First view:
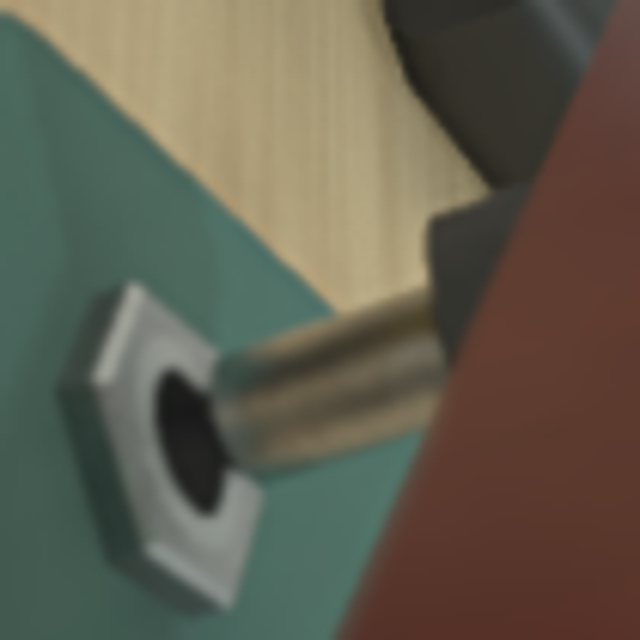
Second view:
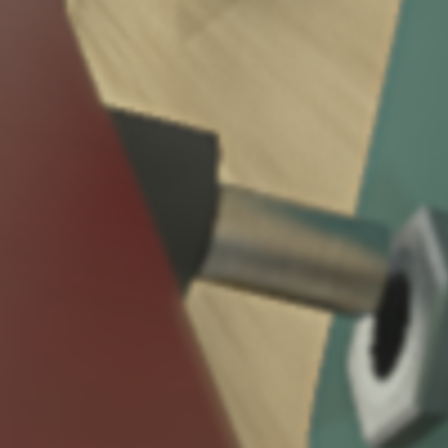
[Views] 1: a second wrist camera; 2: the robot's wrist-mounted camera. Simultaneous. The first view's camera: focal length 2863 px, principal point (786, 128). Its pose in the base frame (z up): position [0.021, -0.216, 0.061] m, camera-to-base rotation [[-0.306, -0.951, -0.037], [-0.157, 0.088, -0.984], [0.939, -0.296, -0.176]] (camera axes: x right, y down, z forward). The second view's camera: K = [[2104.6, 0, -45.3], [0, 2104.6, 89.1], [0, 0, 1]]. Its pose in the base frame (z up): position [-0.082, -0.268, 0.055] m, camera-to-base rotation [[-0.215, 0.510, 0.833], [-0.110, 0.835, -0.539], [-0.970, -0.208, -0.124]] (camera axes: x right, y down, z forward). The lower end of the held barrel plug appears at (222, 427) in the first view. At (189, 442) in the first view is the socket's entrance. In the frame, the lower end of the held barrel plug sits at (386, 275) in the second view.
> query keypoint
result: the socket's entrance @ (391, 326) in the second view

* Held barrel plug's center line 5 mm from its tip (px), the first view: (337, 388)
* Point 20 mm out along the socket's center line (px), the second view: (27, 252)
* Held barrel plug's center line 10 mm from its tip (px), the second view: (208, 230)
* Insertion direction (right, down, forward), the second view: [0.97, 0.21, 0.12]
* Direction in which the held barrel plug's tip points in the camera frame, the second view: [0.97, 0.25, 0.06]
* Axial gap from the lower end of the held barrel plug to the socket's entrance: 0 mm
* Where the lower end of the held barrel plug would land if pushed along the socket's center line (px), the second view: (391, 276)
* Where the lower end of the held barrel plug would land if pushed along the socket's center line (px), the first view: (216, 429)
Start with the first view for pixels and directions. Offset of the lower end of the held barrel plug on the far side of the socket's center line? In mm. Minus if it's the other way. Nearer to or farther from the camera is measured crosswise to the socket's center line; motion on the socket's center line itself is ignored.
3
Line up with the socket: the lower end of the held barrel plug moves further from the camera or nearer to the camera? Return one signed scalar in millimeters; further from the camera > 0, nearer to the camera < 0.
-3
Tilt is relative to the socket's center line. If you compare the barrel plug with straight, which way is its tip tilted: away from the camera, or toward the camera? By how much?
Toward the camera, 4 degrees
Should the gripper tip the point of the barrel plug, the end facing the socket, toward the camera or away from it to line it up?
Away from it
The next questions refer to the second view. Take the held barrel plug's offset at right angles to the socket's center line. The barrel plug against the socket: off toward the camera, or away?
away
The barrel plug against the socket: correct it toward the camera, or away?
toward the camera
